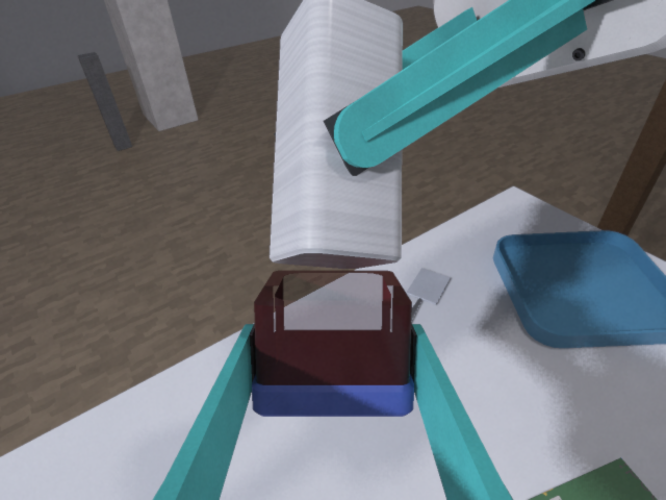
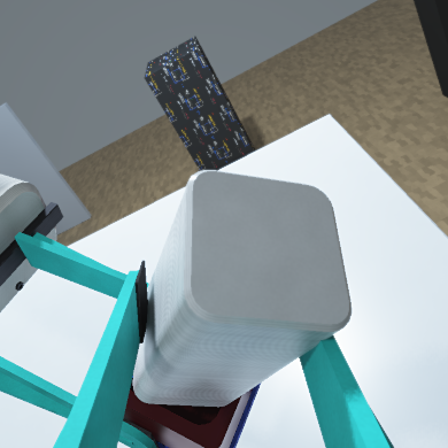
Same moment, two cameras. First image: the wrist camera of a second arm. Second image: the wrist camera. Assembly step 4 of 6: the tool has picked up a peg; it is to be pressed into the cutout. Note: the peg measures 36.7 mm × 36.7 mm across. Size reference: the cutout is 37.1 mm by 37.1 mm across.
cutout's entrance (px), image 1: [333, 285]
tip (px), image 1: [333, 262]
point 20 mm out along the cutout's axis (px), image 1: [333, 227]
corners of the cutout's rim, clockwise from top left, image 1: [285, 273], [380, 273], [394, 300], [271, 300]
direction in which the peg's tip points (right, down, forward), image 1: [-0.03, 0.99, -0.15]
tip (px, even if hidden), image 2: [185, 350]
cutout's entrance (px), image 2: [187, 360]
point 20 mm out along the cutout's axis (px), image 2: [183, 335]
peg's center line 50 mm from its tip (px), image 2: [222, 302]
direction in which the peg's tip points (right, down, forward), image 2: [-0.24, 0.57, 0.78]
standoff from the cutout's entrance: 8.1 mm
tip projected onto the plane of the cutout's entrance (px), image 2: [186, 360]
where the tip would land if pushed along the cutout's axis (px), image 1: [333, 285]
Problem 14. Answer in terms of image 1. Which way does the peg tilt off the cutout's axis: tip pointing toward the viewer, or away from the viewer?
toward
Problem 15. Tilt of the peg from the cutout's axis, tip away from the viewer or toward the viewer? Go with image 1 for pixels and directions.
toward
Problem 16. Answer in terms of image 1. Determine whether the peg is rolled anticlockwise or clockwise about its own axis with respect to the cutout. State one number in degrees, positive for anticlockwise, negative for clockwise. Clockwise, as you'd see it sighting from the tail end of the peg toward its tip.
27
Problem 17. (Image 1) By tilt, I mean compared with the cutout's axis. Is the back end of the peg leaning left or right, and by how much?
Right, 2°
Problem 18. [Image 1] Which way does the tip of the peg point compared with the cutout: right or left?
Left
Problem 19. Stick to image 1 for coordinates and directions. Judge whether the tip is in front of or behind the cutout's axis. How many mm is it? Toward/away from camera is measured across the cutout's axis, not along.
0.0 mm
